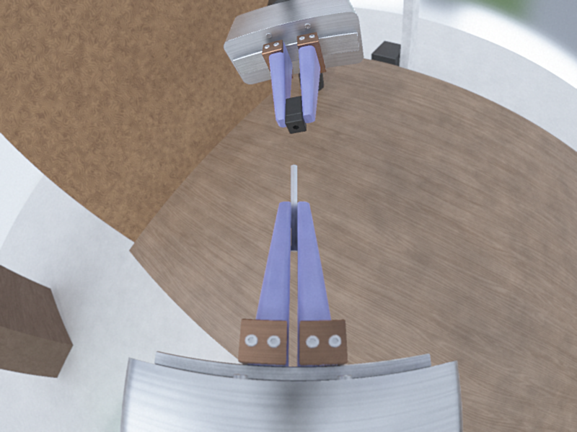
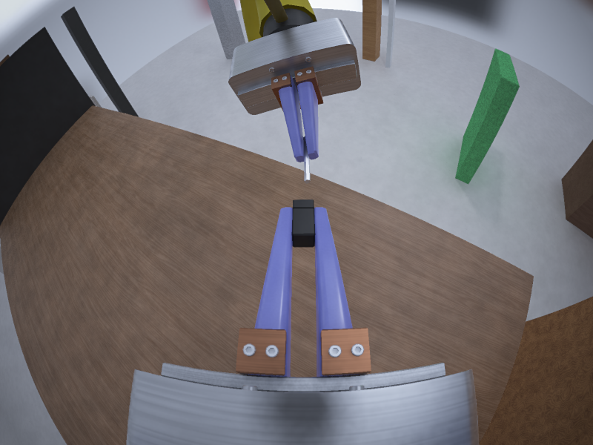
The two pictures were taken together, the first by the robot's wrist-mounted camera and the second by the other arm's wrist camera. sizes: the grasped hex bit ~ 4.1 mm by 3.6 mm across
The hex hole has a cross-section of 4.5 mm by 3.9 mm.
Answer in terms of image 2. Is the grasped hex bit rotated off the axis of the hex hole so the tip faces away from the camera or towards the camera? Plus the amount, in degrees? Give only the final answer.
0 degrees
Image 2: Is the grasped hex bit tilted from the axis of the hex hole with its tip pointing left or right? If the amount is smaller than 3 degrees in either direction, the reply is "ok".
ok
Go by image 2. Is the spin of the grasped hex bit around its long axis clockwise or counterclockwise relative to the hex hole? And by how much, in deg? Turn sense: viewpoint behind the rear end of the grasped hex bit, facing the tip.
Hard to tell from this view: probably between 25 degrees clockwise and 23 degrees counterclockwise. A closer look or another angle would help.
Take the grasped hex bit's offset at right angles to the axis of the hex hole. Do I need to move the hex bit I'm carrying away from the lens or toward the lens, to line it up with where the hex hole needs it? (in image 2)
I need to move it toward the lens.
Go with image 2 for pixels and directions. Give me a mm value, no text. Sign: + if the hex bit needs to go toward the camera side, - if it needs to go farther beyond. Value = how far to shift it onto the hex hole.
5.3
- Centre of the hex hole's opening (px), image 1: (295, 127)
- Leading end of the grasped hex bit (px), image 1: (294, 166)
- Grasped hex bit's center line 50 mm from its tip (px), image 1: (294, 246)
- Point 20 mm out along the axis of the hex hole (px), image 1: (296, 152)
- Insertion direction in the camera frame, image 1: [0.01, -0.94, 0.35]
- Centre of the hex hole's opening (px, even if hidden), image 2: (303, 206)
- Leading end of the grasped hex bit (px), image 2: (307, 181)
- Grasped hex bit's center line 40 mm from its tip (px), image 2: (306, 146)
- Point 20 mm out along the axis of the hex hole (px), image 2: (303, 182)
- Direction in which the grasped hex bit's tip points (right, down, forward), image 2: [-0.01, 0.79, -0.62]
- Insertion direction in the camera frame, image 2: [-0.01, 0.79, -0.62]
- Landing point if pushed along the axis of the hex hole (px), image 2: (308, 212)
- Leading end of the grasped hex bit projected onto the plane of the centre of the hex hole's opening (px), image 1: (294, 132)
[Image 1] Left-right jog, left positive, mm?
-1.2 mm
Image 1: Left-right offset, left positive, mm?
1.2 mm
